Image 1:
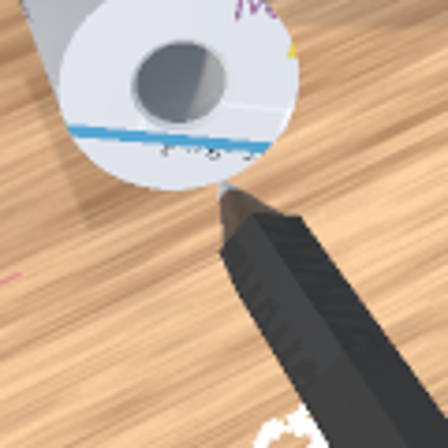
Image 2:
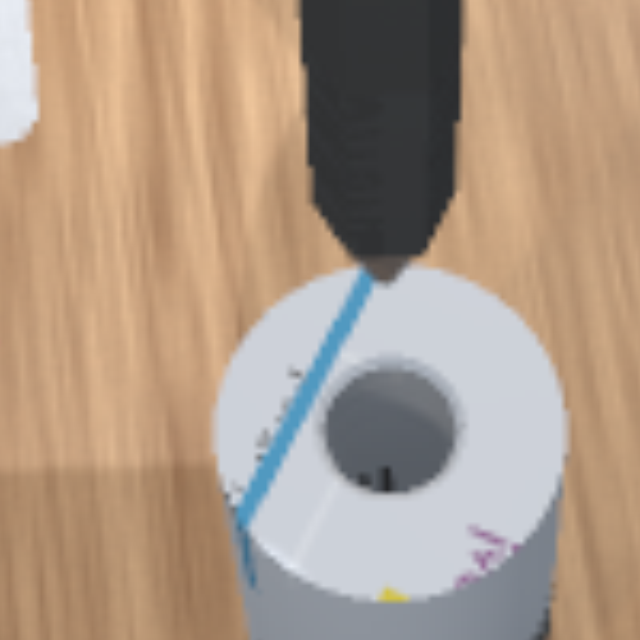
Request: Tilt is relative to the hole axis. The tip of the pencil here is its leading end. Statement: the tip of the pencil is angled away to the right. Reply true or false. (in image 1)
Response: false

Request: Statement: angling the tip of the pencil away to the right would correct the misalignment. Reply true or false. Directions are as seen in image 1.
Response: true

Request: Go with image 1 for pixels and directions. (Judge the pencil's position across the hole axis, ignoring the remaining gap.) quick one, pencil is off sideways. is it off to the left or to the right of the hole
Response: to the left

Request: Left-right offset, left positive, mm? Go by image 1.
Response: 1 mm
